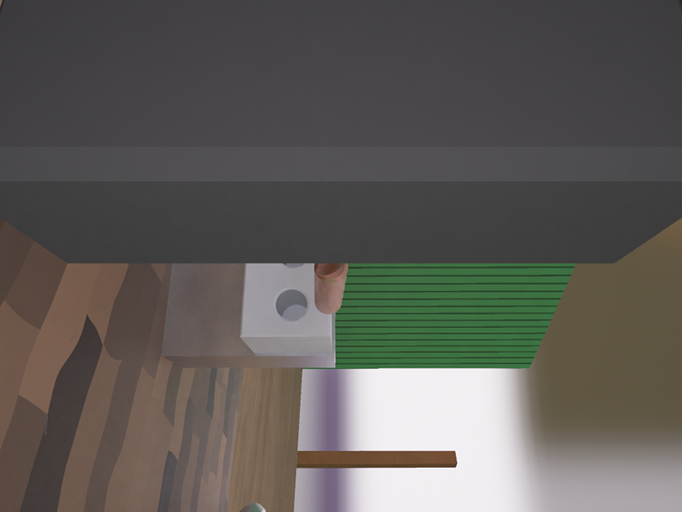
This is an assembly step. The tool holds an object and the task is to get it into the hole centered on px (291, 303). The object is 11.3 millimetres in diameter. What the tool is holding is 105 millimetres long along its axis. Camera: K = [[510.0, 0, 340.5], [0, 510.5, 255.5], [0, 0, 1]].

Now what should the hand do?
Tilt the object's rear end 2° left, pivoting on its leading end. Shift the object 15 mm left and 4 mm farther from the camera. Then guide it straight in.
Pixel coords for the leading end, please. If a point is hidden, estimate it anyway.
[328, 301]
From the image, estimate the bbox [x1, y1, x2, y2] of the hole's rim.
[275, 288, 306, 319]
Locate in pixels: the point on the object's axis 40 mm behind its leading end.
[330, 272]
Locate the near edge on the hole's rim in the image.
[294, 318]
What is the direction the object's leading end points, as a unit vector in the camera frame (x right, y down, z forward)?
[-0.05, 0.34, 0.94]
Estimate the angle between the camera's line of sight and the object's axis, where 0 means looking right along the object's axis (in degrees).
15°
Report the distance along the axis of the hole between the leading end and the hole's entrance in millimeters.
6 mm
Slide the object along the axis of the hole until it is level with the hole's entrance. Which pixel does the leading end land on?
[328, 305]
